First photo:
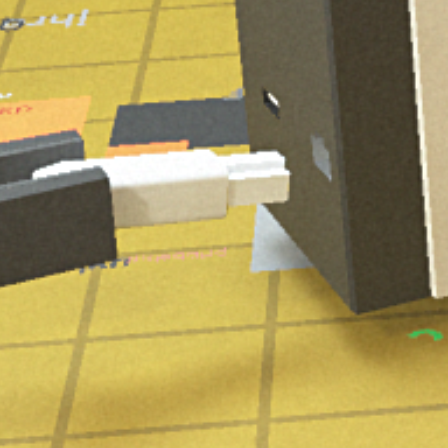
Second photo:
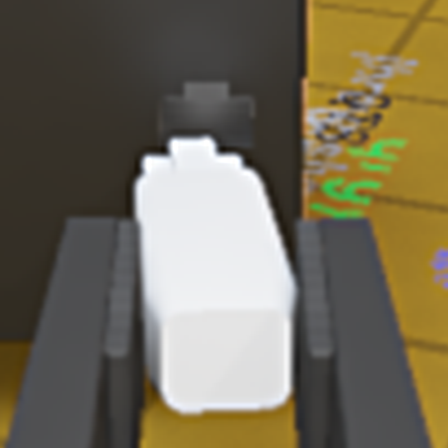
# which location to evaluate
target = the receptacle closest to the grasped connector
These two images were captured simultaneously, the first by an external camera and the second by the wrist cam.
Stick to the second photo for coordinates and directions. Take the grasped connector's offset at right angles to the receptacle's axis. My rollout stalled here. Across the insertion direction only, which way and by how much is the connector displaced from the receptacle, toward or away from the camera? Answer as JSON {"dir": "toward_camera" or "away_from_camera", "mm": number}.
{"dir": "away_from_camera", "mm": 3.8}
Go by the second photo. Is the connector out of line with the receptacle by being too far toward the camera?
No
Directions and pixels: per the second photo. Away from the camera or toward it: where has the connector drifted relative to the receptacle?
Away from it
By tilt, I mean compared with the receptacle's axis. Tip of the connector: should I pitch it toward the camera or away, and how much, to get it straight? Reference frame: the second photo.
Toward, 9.7°
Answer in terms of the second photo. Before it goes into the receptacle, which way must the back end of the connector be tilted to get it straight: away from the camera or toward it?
The back end must be tilted 9.7° away from the camera.
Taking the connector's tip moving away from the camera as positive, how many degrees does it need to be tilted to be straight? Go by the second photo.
-9.7°
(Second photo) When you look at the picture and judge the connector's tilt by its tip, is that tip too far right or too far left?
The tip is too far left.
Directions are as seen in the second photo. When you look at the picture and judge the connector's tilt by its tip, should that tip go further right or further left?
The tip should go further right.
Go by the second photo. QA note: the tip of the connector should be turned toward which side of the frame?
Right
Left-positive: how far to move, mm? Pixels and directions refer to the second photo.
-1.7 mm
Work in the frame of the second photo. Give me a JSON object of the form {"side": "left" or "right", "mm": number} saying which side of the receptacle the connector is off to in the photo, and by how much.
{"side": "left", "mm": 1.7}
